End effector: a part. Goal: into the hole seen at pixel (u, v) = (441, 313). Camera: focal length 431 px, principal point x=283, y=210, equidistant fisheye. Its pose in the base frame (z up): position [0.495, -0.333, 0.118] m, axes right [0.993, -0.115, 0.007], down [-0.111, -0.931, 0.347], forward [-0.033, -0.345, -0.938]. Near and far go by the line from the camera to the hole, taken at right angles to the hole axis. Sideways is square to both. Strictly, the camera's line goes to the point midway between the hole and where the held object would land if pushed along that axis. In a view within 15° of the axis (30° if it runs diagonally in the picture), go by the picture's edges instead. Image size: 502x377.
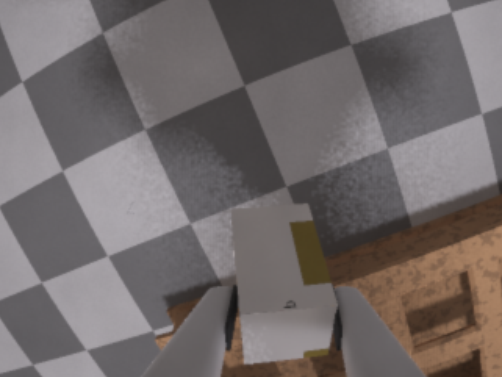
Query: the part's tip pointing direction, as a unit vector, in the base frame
[-0.10, 0.35, -0.93]
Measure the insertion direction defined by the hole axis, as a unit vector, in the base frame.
[0.00, 0.00, -1.00]
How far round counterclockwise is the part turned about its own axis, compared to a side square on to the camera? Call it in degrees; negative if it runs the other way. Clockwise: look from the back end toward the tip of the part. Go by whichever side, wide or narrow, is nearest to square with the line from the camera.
-7.5
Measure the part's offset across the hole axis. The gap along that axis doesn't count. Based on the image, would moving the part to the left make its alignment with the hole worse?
Yes
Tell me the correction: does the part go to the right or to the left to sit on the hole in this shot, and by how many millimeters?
To the right, 33.1 millimeters
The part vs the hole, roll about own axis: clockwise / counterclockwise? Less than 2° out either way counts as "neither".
Clockwise
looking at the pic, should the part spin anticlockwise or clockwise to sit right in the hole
anticlockwise
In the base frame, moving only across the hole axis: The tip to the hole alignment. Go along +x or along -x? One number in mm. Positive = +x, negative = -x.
45.4
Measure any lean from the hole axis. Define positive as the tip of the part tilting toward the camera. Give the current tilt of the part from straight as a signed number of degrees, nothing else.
21.1
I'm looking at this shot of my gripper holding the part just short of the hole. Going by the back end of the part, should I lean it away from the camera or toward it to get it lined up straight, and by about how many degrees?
Toward the camera, 21.1°
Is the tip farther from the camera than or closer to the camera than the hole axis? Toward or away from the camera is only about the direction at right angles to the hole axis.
Closer
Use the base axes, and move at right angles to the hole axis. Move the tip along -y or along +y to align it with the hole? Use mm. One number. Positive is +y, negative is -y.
-37.9
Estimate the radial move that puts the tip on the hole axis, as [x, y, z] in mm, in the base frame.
[45.4, -37.9, 0.0]
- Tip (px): x=269, y=234
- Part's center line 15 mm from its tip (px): x=279, y=287
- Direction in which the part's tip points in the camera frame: [-0.14, -0.64, 0.76]
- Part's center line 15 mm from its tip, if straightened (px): x=267, y=267
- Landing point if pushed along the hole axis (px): x=270, y=210
